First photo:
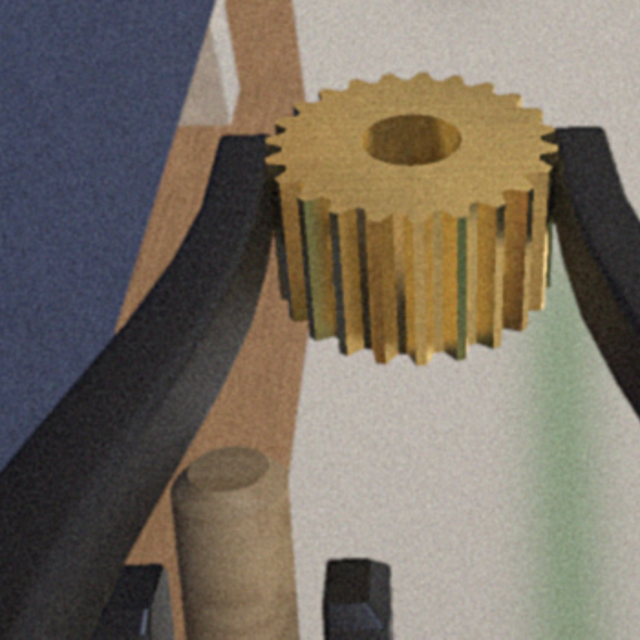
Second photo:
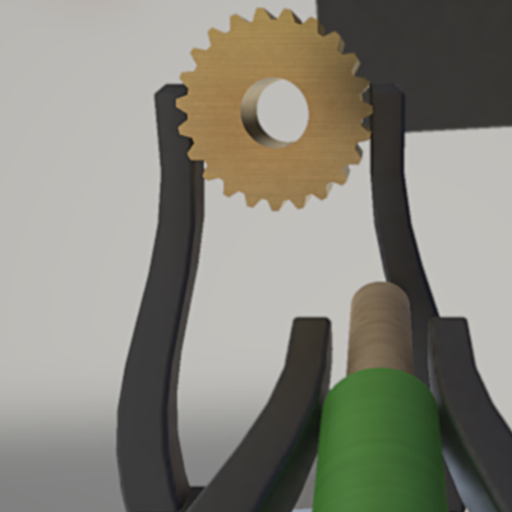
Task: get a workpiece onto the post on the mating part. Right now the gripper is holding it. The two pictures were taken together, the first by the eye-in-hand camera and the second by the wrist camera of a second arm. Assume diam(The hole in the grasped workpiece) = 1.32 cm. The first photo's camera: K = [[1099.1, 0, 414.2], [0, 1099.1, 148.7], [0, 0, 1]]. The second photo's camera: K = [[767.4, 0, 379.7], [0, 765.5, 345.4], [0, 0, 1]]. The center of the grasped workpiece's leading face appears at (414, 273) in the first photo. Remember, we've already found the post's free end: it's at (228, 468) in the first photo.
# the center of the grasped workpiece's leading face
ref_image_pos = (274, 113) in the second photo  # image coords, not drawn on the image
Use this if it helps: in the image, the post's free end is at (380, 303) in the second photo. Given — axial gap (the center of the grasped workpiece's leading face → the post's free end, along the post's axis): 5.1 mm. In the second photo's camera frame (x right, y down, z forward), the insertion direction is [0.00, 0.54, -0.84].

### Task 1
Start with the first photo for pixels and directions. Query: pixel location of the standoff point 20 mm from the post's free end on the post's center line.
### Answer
(213, 298)

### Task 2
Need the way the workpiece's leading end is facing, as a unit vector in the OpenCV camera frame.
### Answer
[0.02, 0.86, 0.52]

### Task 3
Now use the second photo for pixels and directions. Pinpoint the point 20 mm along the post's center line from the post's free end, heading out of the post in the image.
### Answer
(380, 262)

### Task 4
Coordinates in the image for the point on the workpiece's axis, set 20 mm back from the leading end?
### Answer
(285, 111)

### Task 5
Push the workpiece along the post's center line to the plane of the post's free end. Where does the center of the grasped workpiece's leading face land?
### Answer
(271, 120)

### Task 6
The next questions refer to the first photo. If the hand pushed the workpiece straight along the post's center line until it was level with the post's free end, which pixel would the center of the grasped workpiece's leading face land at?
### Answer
(415, 306)

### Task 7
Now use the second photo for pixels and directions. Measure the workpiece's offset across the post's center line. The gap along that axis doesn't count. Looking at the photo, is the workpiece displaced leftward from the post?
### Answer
Yes

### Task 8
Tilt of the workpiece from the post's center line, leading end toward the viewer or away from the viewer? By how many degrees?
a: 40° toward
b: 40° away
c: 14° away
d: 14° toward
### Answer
d

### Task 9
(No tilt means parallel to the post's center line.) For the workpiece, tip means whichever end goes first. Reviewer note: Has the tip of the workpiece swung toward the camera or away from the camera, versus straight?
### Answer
The tip has swung 14° toward the camera.

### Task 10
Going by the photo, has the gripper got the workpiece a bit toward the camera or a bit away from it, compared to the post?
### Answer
A bit toward the camera, 35.5 mm.

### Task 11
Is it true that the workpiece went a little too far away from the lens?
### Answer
No
